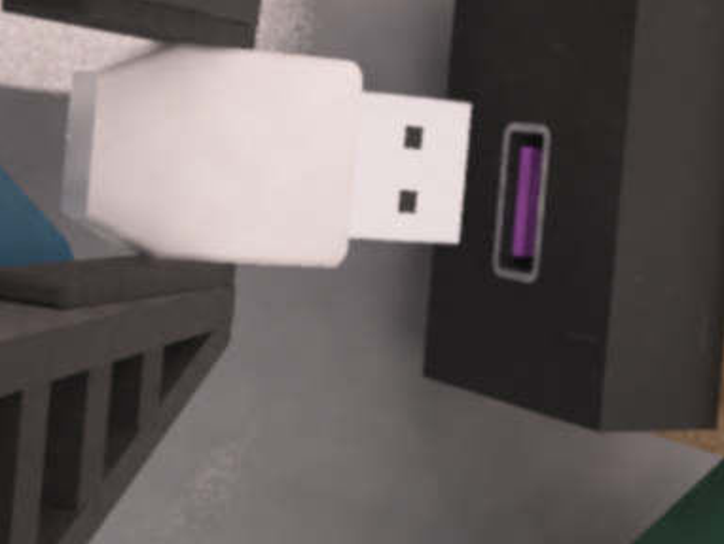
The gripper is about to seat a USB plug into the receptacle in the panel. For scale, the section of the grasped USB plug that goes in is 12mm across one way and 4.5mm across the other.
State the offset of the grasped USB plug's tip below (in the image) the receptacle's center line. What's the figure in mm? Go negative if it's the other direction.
-2
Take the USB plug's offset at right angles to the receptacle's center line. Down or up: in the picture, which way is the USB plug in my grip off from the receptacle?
up
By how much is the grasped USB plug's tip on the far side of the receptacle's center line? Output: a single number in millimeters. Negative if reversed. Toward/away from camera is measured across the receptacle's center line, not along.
-1
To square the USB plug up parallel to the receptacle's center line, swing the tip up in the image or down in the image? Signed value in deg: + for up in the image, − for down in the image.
0.4
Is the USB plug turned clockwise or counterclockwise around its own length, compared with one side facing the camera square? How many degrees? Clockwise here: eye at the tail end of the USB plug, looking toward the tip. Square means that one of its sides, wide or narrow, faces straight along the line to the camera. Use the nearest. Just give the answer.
Clockwise, 1.2°
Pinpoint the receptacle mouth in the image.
(521, 201)
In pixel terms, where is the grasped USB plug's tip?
(450, 172)
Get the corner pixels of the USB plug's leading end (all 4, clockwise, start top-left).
(441, 101), (473, 102), (460, 245), (428, 239)
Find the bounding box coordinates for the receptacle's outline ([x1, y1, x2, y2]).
[497, 130, 545, 275]
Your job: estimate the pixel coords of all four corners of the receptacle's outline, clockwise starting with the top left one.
(509, 130), (545, 132), (533, 275), (497, 268)
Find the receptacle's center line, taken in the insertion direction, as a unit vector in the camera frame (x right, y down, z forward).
[0.89, 0.06, 0.45]
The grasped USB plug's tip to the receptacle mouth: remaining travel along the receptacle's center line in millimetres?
9 mm
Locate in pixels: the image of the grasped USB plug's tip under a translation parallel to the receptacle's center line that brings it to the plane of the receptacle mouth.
(532, 177)
